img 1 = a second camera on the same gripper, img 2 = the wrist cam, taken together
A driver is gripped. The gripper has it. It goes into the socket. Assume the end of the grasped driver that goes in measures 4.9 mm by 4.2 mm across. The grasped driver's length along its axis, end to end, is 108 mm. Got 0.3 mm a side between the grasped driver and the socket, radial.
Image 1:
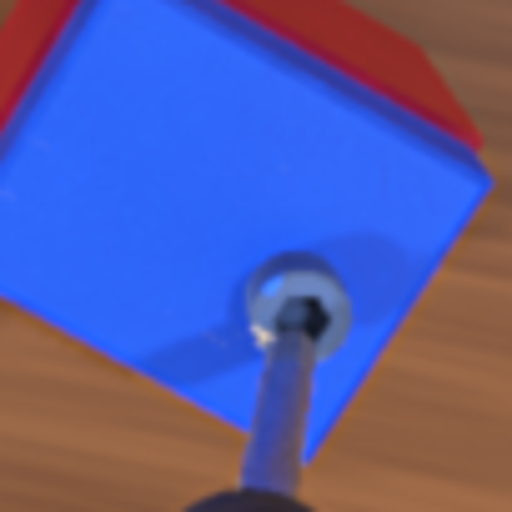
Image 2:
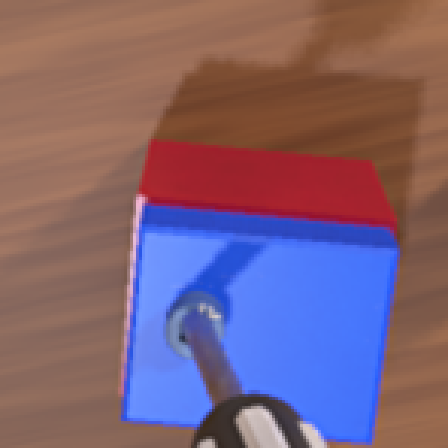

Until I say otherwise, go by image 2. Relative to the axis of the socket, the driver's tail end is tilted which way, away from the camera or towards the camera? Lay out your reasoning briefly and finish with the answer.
Tip at (195, 323)
30 mm back along its center line: (223, 386)
If it were straight, that would be at (190, 397)
The difference has a component of 11.4 px towards the camera
At about 6.82 px/mm, that's 11.4 / 6.82 = 1.7 mm
Its tail end leans asin(1.7 / 30) = 3° that way, so its tip points away from the camera
Answer: Towards
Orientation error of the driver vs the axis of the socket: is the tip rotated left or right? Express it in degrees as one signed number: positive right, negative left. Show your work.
Tip at (195, 323)
30 mm back along its center line: (223, 386)
If it were straight, that would be at (190, 397)
The difference has a component of 31.7 px right
At about 7.3 px/mm, that's 31.7 / 7.3 = 4.3 mm
Its tail end leans asin(4.3 / 30) = 8° that way, so its tip points left
Answer: -8
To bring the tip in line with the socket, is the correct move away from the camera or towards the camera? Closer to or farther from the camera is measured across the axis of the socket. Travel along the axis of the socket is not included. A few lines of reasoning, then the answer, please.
Image 2: tip at (195, 323), socket at (195, 333)
Image 1: tip at (292, 350), socket at (302, 320)
Let g be the gap along the axis, d the offset away from image 2's camera, and s the offset to the right in image 2
s ≈ -0.1 mm
In image 2 it looks -1.6 mm out along the axis: 0.34 g + 0.94 d = -1.6
In image 1 it looks 2.4 mm out along the axis: 0.34 g - 0.65 d - 0.68 s = 2.4
Solving: g = 2.1 mm, d = -2.5 mm
Answer: Away
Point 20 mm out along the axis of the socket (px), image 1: (326, 396)
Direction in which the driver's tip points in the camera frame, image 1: [0.17, -0.22, 0.96]
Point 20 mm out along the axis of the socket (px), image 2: (192, 380)
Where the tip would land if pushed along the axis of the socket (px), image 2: (195, 318)
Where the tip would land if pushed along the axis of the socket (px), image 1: (289, 342)
